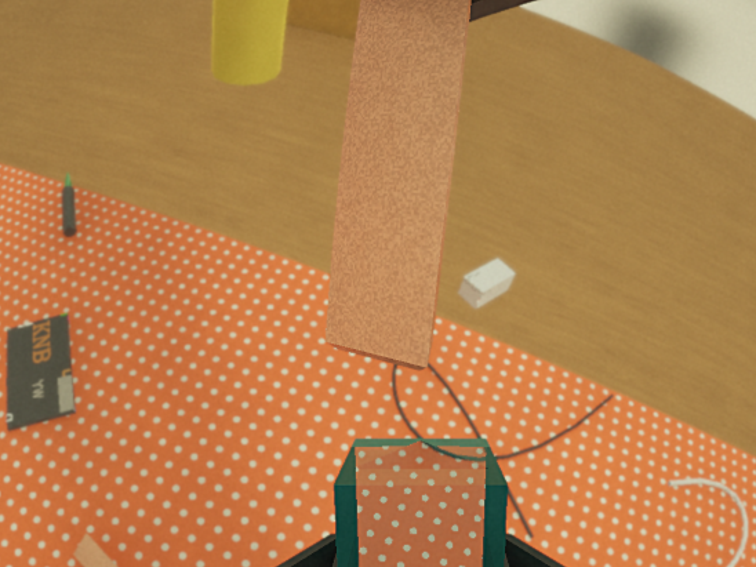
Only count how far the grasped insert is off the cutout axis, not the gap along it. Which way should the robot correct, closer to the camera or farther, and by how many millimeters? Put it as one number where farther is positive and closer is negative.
+8.5 mm
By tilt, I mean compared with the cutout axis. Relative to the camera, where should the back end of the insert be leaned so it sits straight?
Away from the camera
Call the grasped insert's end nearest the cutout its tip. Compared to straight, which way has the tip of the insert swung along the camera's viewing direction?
Away from the camera
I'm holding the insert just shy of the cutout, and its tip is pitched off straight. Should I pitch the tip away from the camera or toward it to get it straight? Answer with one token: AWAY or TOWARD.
TOWARD
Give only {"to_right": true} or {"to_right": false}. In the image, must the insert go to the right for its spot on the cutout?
{"to_right": true}
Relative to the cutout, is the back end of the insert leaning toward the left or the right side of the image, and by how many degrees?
Toward the right side, 6 degrees
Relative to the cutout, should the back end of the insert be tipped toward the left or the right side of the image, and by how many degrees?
Toward the left side, 6 degrees
